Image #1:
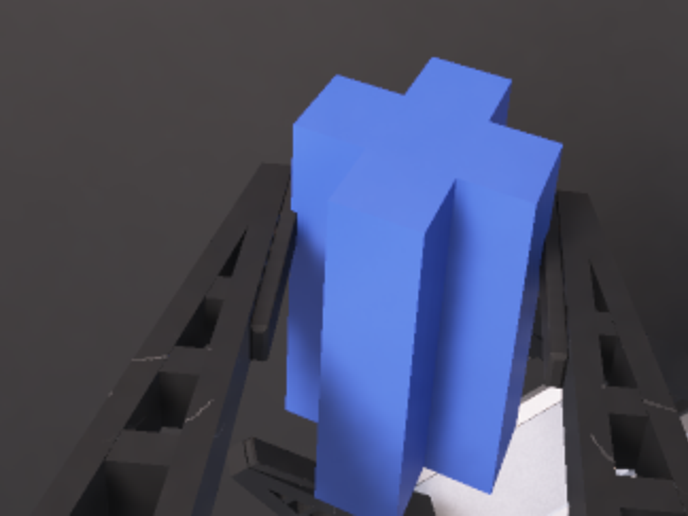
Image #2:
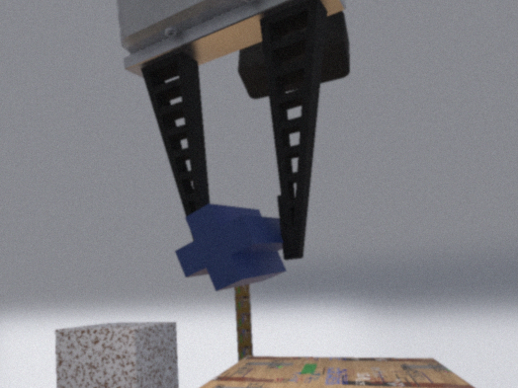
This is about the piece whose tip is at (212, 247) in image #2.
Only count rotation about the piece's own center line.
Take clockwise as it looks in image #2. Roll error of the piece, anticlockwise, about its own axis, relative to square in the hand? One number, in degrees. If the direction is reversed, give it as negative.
19
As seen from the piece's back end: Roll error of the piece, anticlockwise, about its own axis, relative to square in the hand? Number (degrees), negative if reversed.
-19
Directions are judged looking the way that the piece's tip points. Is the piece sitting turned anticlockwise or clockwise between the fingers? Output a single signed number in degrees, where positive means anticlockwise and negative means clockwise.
-19
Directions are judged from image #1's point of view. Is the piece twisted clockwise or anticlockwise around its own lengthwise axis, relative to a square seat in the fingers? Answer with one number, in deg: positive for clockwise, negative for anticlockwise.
19
